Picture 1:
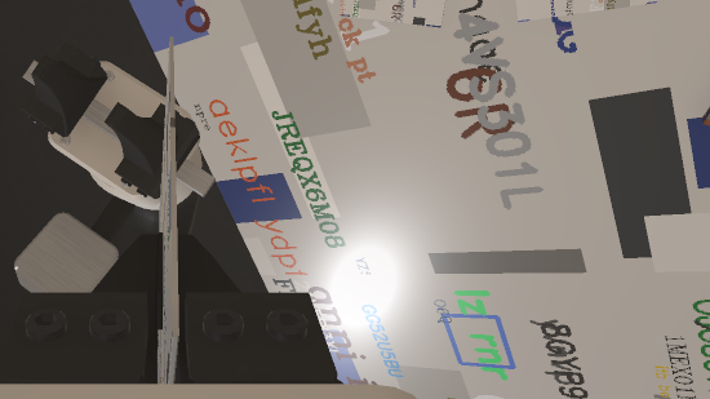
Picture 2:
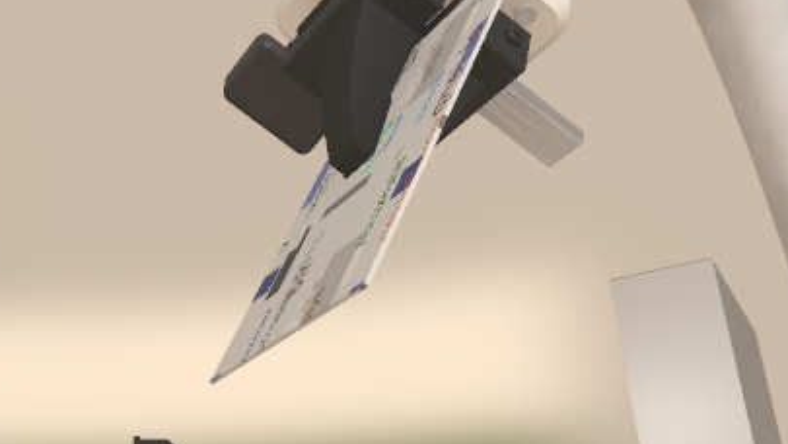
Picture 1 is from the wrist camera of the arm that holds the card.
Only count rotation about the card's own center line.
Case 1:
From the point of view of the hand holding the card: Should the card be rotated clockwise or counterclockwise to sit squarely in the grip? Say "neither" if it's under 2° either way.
counterclockwise
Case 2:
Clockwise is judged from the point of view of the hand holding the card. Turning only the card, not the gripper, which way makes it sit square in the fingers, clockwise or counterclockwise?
counterclockwise
